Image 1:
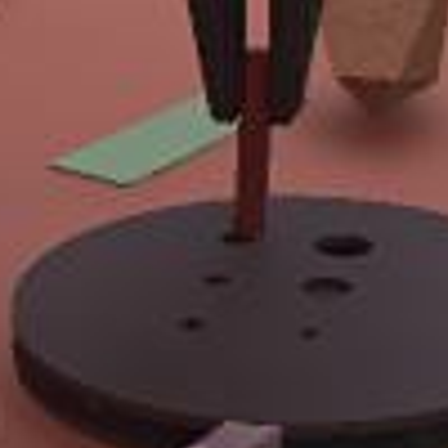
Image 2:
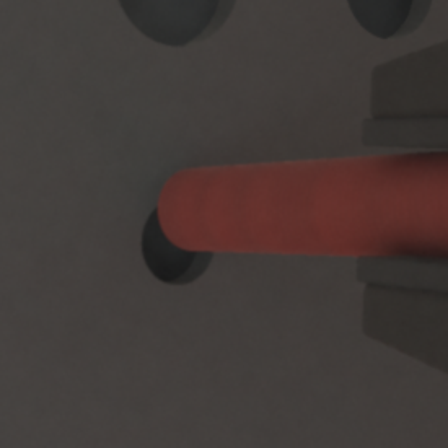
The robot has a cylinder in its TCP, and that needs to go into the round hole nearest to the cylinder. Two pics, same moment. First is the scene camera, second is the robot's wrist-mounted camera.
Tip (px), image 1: (249, 233)
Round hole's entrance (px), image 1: (236, 238)
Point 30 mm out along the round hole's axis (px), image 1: (237, 98)
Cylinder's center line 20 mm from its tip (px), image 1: (254, 141)
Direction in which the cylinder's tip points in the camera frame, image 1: [0.00, 0.87, 0.49]
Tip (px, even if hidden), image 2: (189, 209)
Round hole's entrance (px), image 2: (178, 241)
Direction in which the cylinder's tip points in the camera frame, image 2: [-0.40, 0.00, 0.92]
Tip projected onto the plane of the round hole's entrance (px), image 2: (180, 208)
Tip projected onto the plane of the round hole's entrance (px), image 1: (249, 239)
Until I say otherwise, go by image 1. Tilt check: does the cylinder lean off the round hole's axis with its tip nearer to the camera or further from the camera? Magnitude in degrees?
1° further
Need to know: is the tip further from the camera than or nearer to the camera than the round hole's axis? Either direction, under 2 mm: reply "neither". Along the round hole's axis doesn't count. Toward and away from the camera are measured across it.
neither
